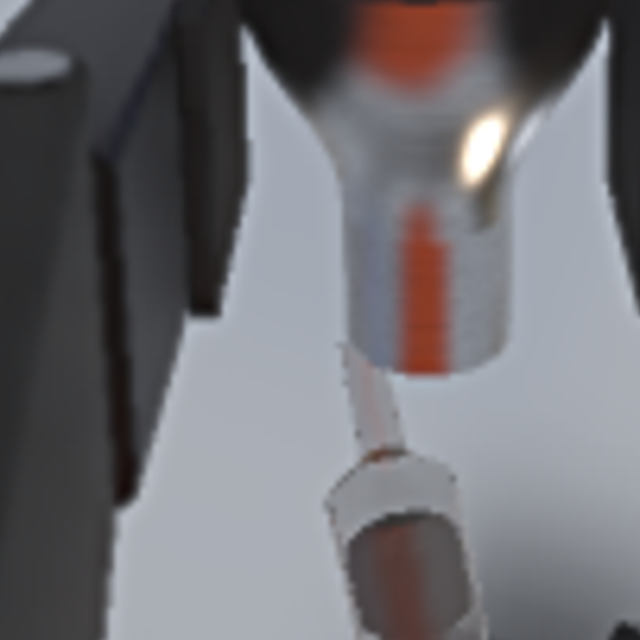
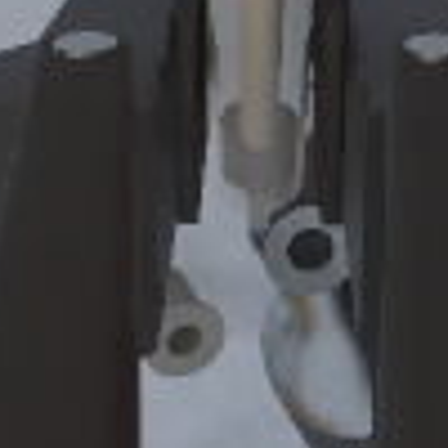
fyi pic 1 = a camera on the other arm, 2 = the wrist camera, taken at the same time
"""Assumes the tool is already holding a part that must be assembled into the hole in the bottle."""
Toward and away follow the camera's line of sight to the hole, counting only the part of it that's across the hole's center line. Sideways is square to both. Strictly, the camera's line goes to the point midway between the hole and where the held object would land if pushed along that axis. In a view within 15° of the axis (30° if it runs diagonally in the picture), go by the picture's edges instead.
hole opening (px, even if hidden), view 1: (428, 326)
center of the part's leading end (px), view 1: (359, 341)
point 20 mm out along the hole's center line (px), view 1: (430, 527)
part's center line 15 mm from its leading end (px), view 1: (394, 504)
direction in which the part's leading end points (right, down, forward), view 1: [-0.19, -0.94, -0.30]
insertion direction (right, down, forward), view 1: [-0.02, -0.88, -0.47]
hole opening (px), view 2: (310, 249)
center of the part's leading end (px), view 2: (257, 219)
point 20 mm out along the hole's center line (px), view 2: (278, 176)
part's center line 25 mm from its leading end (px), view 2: (259, 131)
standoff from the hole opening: 4.3 mm
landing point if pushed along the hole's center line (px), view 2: (264, 234)
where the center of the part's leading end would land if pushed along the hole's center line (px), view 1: (358, 296)
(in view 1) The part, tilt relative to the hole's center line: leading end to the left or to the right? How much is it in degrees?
left, 9°
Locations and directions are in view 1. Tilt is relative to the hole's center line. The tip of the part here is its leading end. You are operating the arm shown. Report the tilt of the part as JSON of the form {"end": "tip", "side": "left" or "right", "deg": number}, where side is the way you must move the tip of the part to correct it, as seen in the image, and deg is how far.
{"end": "tip", "side": "right", "deg": 9}
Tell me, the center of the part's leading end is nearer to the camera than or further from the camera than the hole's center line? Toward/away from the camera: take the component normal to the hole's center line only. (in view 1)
further
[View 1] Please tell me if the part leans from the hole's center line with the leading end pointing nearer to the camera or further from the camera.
further
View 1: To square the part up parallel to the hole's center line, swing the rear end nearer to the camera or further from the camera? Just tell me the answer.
further
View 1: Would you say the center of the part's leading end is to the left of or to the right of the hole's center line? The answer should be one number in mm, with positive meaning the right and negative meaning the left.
-5.4
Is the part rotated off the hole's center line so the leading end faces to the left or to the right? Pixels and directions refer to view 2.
left
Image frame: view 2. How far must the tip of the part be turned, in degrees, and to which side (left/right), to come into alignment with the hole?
11 degrees, right
